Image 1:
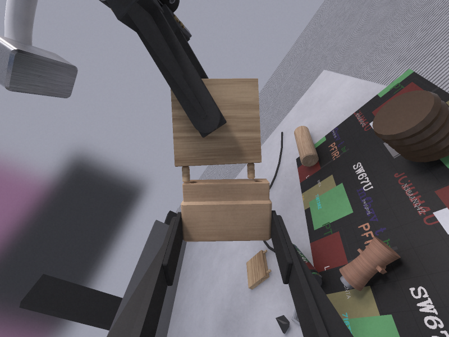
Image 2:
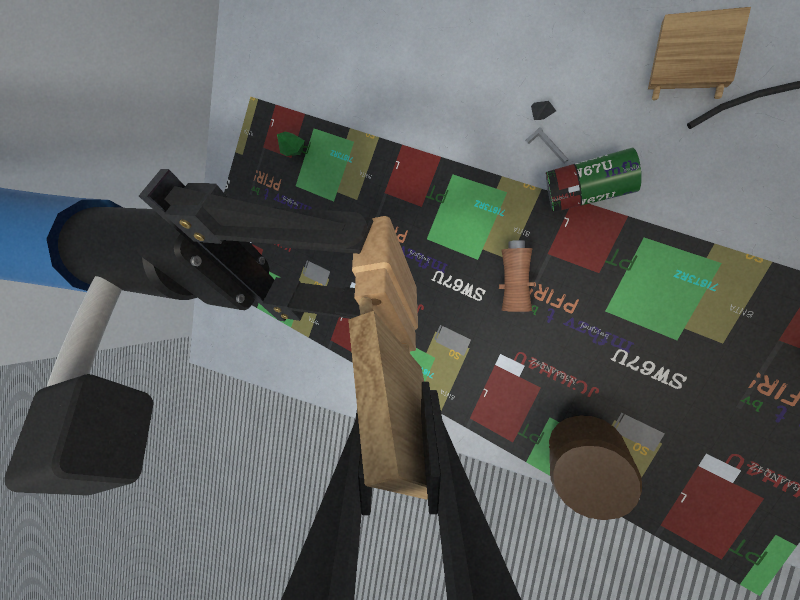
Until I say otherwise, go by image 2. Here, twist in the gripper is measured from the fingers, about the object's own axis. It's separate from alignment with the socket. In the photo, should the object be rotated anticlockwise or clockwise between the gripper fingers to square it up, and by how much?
It should be rotated 21° clockwise between the fingers.
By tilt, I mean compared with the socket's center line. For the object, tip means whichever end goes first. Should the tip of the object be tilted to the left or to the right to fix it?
The tip should be tilted to the right.
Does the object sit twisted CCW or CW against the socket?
It sits twisted 6° CCW.
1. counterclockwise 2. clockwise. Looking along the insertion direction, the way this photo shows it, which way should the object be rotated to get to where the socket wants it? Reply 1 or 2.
2
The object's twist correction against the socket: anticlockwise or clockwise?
The twist correction is clockwise.
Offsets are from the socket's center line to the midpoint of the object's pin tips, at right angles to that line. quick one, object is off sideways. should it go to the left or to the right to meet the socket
to the right
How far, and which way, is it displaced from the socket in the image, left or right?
1 mm left
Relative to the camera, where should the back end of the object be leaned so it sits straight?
Away from the camera
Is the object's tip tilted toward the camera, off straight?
No.
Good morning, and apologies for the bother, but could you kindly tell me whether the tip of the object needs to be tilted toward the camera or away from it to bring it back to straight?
Toward
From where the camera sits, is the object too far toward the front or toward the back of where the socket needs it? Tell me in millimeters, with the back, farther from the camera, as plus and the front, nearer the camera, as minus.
-4 mm
